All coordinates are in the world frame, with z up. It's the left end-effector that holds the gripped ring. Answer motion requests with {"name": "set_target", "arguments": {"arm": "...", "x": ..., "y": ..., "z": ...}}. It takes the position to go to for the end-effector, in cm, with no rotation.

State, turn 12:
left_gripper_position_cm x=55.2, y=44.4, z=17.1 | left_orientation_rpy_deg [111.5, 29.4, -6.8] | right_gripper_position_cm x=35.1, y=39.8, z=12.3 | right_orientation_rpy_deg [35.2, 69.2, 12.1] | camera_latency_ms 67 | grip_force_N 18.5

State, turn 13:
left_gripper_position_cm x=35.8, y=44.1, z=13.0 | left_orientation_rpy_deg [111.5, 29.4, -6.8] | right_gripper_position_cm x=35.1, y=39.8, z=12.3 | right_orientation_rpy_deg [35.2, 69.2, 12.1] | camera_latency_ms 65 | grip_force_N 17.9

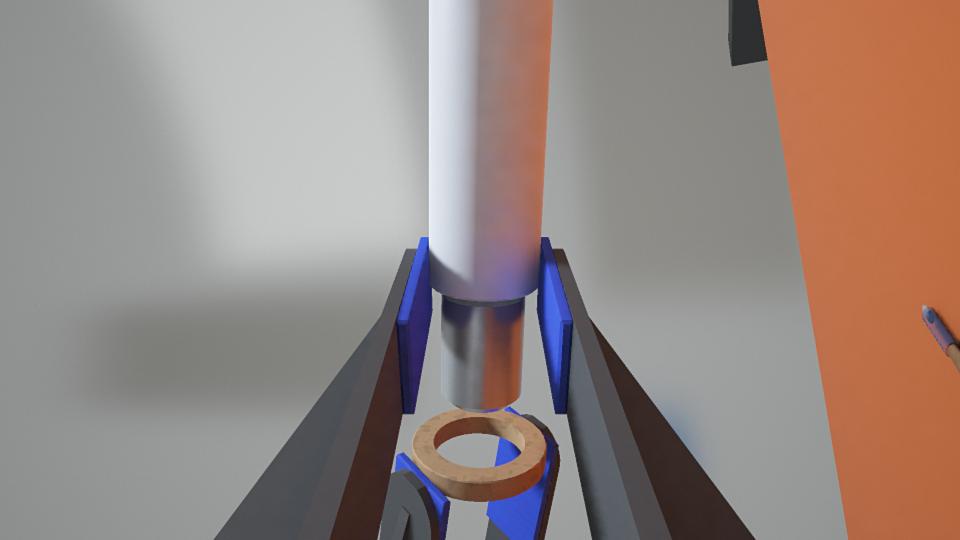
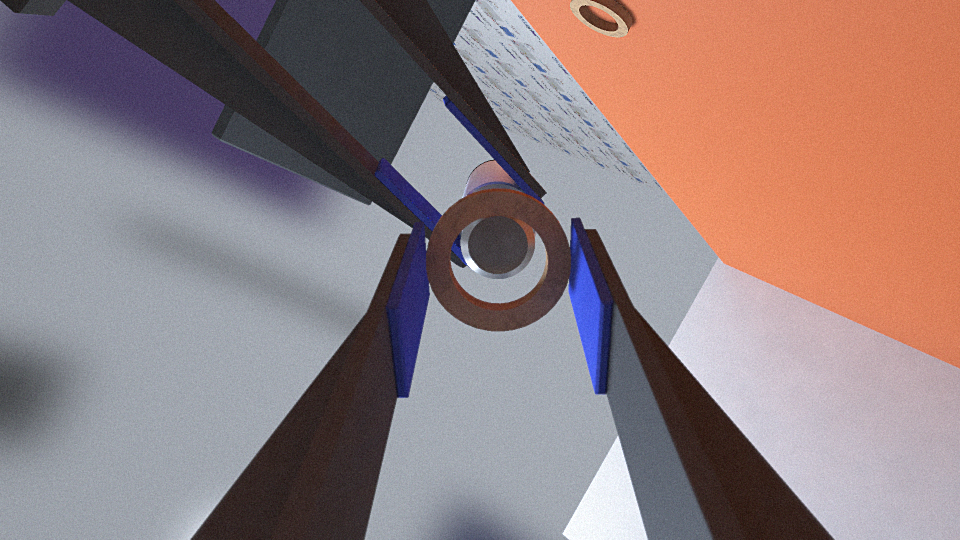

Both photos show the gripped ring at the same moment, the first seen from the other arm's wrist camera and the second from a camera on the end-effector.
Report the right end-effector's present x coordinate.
35.1 cm
